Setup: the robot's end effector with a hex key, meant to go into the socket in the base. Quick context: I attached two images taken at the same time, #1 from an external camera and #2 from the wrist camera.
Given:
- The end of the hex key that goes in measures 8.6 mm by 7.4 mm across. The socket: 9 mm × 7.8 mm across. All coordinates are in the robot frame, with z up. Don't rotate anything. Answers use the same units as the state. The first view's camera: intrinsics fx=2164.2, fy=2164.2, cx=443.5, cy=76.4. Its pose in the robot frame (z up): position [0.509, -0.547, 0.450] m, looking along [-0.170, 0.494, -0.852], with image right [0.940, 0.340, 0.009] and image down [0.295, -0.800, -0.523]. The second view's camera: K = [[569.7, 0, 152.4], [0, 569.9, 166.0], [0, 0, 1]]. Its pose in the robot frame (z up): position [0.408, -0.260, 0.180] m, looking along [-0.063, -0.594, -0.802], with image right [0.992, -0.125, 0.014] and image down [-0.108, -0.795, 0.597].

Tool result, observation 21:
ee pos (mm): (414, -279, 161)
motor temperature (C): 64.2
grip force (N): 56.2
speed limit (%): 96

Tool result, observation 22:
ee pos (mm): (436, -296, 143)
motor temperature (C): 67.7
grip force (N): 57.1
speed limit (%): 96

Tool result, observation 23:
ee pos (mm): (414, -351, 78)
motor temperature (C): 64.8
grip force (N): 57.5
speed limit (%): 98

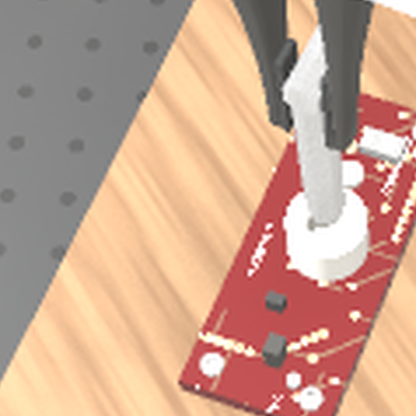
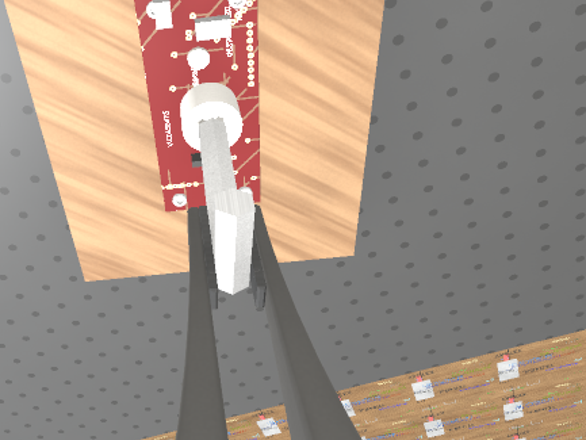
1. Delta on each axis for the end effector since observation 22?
(-22, -55, -65)
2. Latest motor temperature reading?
64.8 C
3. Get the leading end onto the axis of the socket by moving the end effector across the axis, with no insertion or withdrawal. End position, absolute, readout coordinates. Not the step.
(414, -352, 78)
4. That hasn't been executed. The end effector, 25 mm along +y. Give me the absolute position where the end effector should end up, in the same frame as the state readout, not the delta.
(414, -326, 78)
